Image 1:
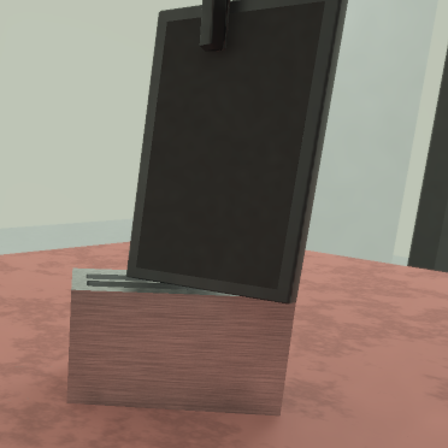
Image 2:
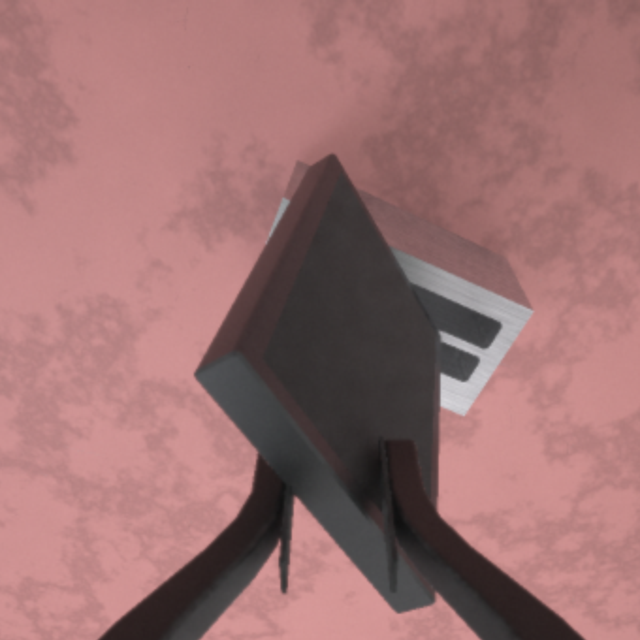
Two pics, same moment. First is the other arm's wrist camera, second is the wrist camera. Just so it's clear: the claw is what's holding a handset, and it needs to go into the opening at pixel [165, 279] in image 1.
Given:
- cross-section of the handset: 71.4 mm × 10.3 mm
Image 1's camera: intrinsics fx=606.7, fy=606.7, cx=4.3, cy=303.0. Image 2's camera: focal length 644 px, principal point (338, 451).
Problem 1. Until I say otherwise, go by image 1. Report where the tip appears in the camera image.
(204, 288)

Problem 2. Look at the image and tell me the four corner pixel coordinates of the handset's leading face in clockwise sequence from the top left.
(126, 277), (136, 276), (295, 302), (288, 304)

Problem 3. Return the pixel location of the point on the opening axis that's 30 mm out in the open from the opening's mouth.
(170, 214)

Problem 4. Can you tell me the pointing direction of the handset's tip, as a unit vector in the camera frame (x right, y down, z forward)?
[-0.09, 0.98, 0.17]

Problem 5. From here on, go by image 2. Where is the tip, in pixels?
(379, 260)

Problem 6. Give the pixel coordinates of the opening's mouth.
(384, 333)

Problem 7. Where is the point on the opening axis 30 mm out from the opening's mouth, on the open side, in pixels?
(386, 375)

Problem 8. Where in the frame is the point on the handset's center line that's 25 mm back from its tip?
(372, 294)

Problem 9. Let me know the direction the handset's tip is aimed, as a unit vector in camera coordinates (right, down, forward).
[0.13, -0.64, 0.76]

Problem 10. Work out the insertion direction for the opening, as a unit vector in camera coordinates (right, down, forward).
[0.03, -0.59, 0.81]

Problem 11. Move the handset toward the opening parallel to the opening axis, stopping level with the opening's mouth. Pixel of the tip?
(379, 258)

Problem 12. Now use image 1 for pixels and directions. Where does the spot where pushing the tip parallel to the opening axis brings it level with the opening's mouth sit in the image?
(204, 292)

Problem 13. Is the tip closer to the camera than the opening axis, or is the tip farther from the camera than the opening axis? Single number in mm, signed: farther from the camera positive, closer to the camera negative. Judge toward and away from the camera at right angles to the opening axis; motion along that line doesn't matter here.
-20.8

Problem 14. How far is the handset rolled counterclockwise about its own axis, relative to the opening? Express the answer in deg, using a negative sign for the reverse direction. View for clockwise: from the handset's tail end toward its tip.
-34

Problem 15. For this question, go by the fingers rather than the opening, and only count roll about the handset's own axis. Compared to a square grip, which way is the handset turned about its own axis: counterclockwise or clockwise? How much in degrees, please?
32° counterclockwise

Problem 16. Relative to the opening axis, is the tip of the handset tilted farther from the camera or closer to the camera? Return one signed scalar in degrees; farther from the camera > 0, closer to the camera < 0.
-6

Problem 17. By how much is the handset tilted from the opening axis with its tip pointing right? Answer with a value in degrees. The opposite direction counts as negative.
-3
